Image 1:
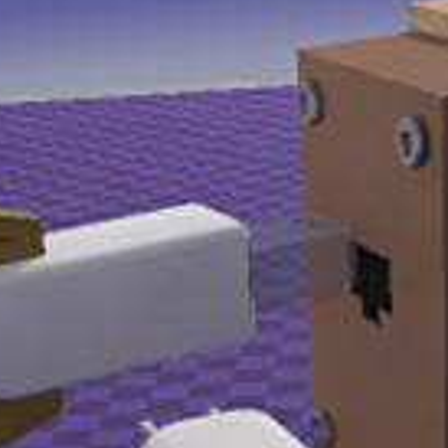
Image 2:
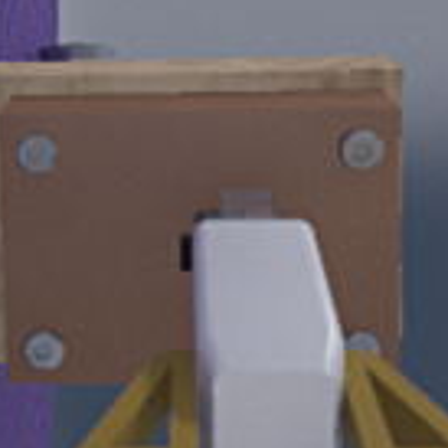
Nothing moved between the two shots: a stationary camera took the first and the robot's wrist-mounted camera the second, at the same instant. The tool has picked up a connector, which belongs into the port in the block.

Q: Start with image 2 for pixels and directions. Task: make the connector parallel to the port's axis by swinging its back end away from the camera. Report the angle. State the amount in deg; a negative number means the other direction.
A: -6
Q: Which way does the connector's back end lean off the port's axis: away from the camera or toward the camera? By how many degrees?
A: away, 6 degrees
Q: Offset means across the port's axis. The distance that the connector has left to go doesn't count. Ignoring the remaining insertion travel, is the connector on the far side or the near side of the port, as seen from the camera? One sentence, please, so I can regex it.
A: It is on the near side.
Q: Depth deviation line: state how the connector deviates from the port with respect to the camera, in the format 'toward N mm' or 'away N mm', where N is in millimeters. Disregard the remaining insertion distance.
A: toward 3.4 mm
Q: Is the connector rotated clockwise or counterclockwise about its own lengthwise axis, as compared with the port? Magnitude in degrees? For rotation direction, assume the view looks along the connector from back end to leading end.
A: 0 degrees
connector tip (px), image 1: [332, 247]
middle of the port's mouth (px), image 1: [369, 276]
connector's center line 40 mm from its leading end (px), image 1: [33, 314]
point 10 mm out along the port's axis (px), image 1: [294, 291]
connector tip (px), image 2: [245, 229]
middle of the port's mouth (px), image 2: [220, 252]
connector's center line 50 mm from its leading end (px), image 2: [272, 415]
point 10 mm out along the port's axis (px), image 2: [223, 273]
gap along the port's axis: 3.1 mm
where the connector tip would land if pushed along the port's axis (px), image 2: [244, 224]
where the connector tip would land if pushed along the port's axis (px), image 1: [355, 242]
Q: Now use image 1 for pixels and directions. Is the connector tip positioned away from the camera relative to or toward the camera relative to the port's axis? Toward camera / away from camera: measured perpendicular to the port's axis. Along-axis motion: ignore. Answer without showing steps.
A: away
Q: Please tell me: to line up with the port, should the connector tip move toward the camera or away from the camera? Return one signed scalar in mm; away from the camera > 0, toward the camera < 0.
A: -2.8
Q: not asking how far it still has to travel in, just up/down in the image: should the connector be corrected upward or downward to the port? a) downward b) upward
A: a
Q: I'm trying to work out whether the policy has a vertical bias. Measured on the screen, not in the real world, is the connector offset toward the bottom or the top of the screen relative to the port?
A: Top
